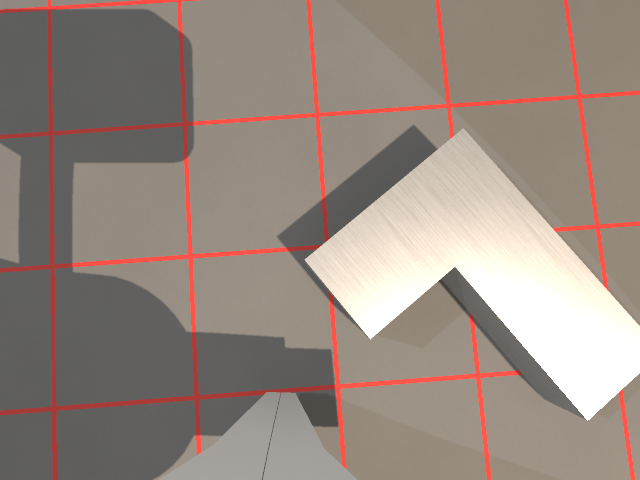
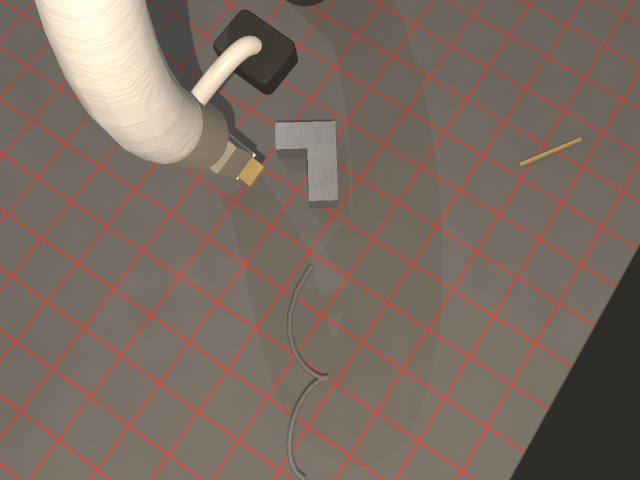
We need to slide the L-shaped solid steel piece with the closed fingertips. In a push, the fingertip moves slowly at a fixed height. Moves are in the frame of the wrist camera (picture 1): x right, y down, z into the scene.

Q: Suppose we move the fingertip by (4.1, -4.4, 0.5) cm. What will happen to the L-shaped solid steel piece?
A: It slides, and turns clockwise by about 20° (seen from above).

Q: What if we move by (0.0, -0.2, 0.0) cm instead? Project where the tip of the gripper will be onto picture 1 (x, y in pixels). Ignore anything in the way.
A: (281, 395)

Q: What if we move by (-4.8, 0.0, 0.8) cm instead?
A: (131, 394)

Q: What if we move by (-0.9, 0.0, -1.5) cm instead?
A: (241, 424)
